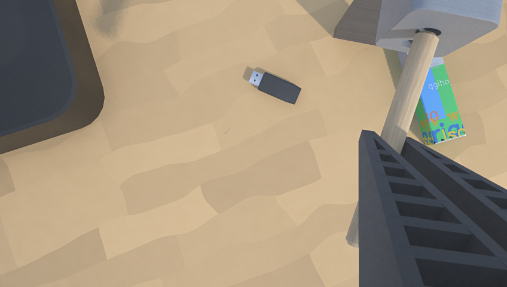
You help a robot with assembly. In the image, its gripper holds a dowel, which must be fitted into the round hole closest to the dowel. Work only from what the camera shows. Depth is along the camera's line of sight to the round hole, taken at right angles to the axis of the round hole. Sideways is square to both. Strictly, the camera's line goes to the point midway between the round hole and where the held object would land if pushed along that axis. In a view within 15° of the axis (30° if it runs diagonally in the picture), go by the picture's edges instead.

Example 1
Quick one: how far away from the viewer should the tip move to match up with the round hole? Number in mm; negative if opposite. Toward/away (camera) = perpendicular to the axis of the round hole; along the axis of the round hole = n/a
-0.2
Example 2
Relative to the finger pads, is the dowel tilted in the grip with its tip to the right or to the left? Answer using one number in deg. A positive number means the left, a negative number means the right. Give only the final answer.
-11.2
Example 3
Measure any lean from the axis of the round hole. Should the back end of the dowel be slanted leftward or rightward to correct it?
It should be slanted rightward.
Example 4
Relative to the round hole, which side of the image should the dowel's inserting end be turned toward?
Left
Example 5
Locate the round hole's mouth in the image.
(428, 32)
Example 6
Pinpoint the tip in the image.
(427, 34)
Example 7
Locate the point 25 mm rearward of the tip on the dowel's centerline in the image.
(404, 102)
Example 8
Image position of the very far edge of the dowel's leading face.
(427, 37)
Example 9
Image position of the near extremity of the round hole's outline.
(428, 27)
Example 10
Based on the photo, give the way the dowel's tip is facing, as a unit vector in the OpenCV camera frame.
[0.34, -0.94, 0.05]
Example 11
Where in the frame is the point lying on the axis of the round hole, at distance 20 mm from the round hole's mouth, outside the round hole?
(419, 89)
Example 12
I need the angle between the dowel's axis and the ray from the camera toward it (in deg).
66.5
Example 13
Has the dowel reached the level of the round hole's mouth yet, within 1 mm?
yes
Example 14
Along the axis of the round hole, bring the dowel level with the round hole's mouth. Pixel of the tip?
(428, 32)
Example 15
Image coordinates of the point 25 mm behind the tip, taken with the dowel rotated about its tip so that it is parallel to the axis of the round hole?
(416, 105)
